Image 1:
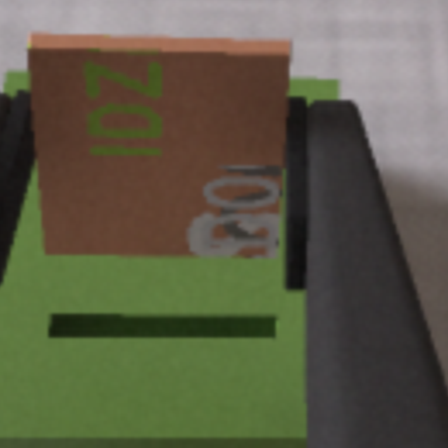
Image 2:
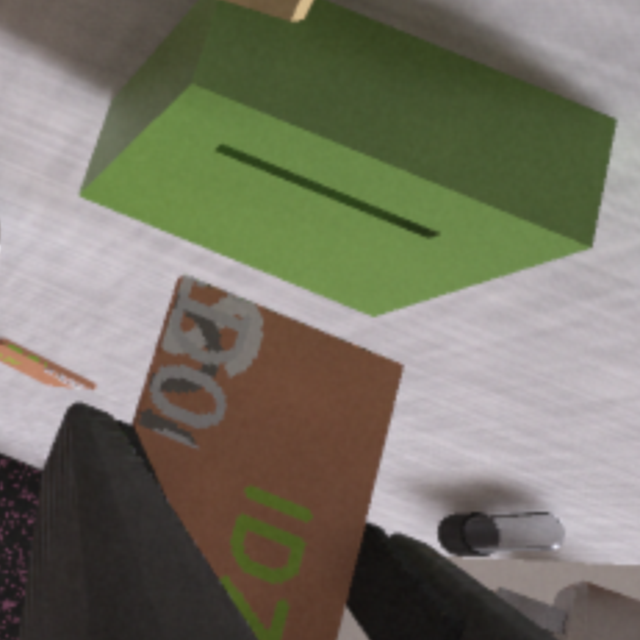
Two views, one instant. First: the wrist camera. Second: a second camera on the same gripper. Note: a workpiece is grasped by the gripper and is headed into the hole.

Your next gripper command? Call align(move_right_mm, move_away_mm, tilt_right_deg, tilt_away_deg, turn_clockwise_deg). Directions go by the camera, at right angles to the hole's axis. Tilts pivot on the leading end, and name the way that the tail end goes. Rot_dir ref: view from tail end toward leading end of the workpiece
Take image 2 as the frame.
align(0.0, -0.1, 0, 0, 0)
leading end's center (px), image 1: (162, 249)
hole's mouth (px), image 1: (163, 326)
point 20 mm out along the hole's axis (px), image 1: (162, 216)
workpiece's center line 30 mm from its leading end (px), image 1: (160, 58)
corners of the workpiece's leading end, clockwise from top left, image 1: (47, 238), (277, 242), (277, 259), (44, 255)
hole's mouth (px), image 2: (326, 191)
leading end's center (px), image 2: (290, 320)
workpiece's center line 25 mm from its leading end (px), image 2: (220, 569)
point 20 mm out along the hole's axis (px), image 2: (275, 374)
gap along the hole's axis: 14.3 mm
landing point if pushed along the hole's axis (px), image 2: (326, 191)
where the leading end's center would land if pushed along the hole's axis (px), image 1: (163, 325)
